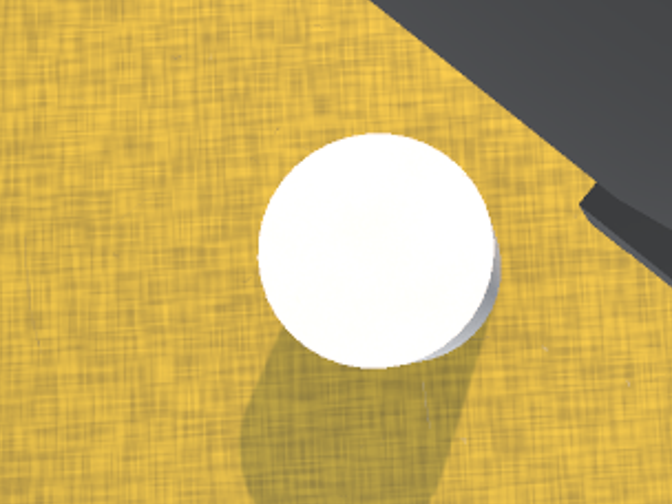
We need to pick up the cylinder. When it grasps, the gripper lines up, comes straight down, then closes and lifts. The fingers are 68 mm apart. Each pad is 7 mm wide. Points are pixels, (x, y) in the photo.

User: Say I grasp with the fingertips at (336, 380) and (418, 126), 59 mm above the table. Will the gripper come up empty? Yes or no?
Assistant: No
